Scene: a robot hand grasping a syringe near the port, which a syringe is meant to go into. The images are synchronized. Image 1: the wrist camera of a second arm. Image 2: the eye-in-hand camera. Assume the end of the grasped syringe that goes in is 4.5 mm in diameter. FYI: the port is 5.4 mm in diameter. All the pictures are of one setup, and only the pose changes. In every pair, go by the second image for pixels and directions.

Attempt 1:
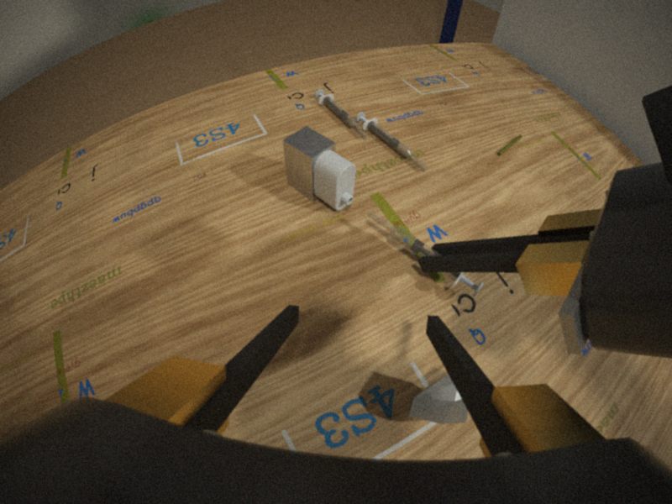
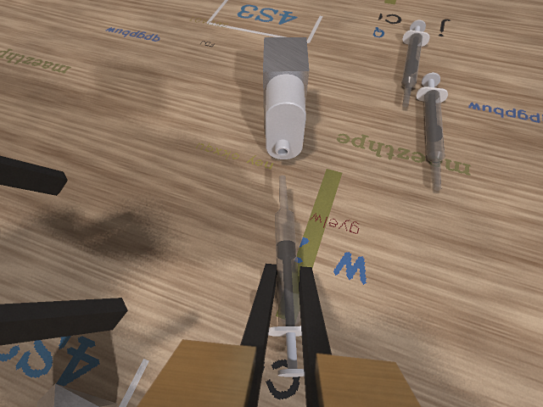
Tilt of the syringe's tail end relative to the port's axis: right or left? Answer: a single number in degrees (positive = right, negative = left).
2

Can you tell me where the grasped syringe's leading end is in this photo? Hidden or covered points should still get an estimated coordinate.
[282, 177]

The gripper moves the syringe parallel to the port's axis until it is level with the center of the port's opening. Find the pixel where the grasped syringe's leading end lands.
[282, 150]

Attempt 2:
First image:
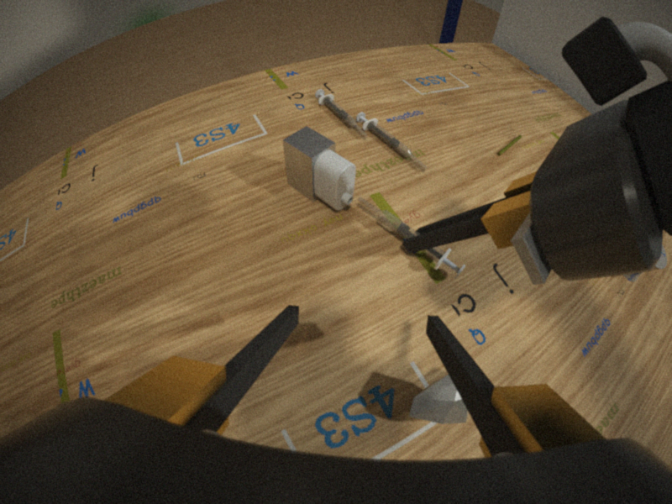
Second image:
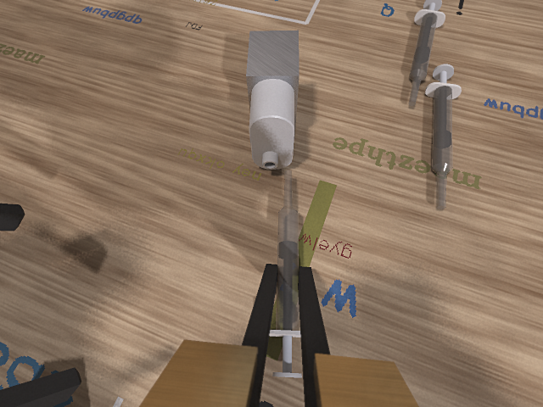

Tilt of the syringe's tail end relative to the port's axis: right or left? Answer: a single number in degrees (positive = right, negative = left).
0

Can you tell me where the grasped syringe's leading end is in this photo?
[288, 171]

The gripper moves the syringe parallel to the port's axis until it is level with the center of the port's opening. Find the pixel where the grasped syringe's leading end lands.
[288, 169]

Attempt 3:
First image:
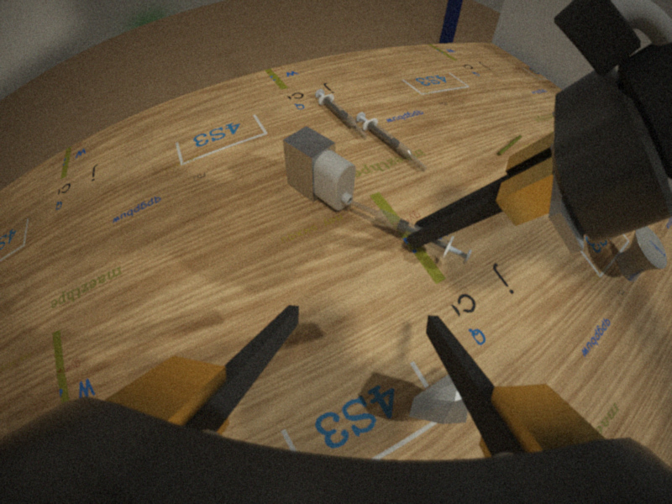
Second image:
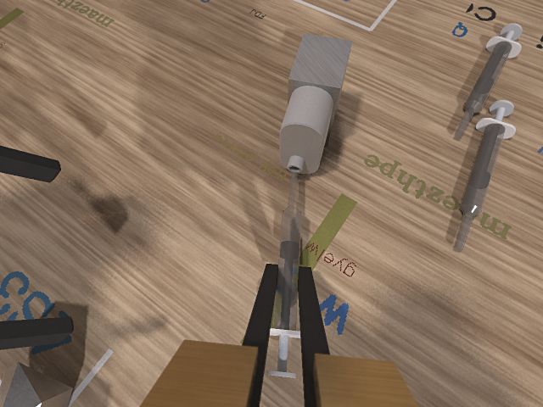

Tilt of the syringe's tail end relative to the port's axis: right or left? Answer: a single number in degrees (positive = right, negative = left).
11

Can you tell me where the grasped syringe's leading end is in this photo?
[294, 172]

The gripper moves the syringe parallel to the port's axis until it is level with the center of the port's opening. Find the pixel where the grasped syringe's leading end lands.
[295, 170]

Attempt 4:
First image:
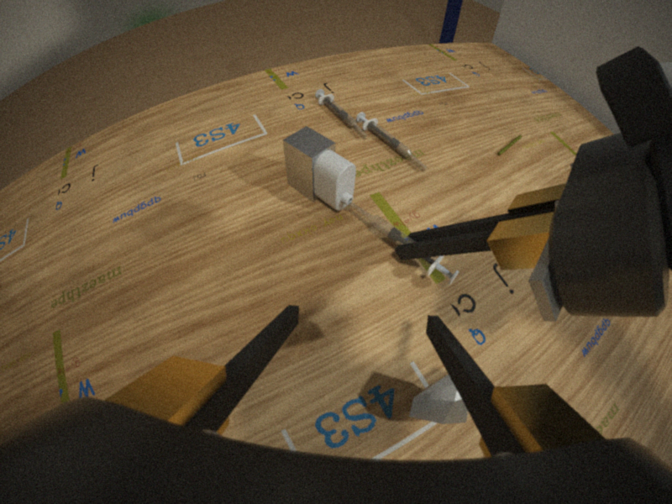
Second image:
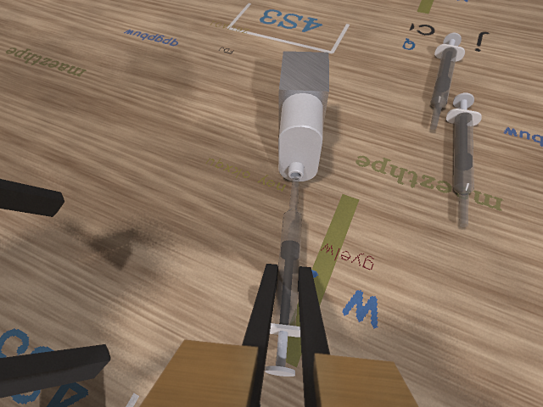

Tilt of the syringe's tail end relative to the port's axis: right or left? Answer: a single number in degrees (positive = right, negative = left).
-1

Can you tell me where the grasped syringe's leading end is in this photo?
[295, 179]

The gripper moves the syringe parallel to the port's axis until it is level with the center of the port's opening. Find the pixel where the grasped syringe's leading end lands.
[295, 179]
